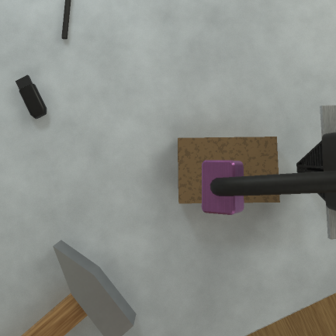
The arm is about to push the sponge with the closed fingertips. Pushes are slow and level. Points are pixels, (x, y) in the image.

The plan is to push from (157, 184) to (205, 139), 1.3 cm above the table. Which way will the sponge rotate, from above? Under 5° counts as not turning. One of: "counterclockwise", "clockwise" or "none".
clockwise
